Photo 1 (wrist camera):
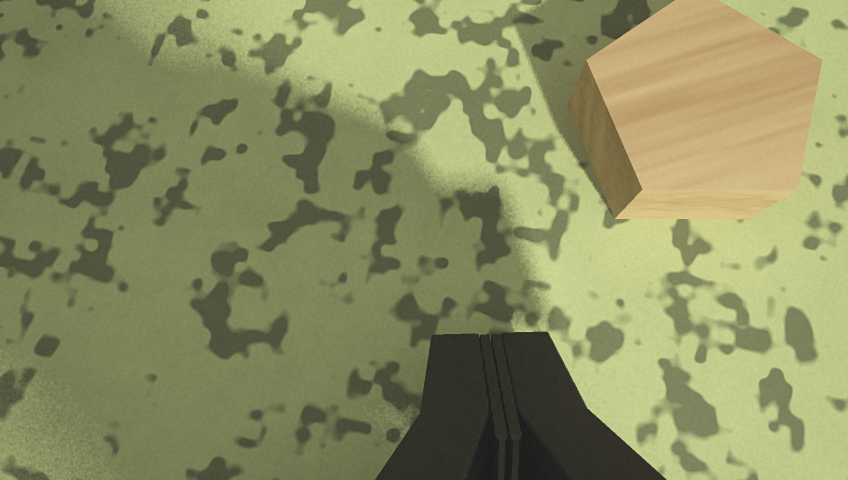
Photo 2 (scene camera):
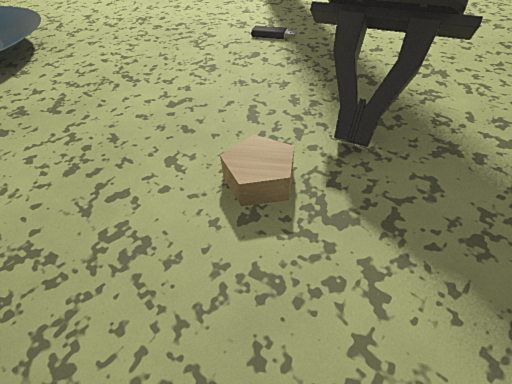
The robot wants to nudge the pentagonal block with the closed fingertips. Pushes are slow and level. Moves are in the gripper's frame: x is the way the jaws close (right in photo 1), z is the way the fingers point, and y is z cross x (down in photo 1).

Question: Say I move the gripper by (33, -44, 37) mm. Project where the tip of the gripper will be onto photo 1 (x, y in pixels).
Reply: (635, 85)

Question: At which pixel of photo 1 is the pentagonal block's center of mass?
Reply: (689, 115)

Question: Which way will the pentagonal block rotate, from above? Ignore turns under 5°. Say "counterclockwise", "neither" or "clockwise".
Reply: clockwise
